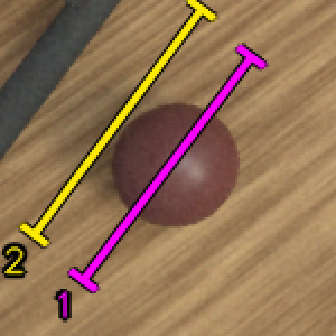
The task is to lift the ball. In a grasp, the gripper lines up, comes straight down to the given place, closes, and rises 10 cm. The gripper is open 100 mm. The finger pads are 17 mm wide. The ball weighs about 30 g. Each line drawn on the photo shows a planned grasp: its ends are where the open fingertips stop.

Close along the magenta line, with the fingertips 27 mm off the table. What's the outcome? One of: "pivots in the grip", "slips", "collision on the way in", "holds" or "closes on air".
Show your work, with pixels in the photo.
Open fingertips: [83, 280] and [251, 56]
Way in: clear.
The fingers overlap it by 19 mm from their tips.
Width at the pads: 44 mm
Once gripped, the pads press on it about 10° from head-on.
Weight: about 30 g
Center of mass: [177, 164], 1 mm horizontally from the middle of where it's gripped
The pads can hold that.
Answer: holds
